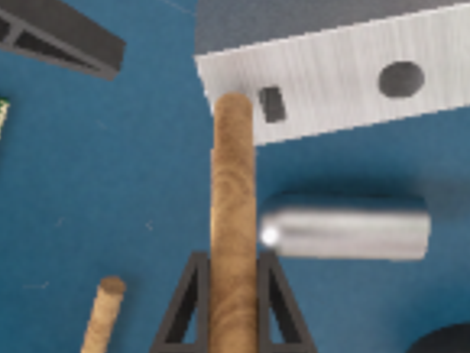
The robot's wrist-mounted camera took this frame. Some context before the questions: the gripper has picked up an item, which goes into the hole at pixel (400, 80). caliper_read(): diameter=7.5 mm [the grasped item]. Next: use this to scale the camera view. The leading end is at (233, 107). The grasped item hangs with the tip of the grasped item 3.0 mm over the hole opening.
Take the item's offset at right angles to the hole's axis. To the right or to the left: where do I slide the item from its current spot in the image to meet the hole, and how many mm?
To the right, 33 mm
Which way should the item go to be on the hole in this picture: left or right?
right
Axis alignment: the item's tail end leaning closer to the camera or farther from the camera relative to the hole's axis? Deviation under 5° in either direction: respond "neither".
neither
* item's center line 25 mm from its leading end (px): (233, 200)
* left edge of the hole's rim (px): (376, 83)
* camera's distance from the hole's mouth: 16.5 cm
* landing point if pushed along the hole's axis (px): (233, 97)
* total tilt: 0°
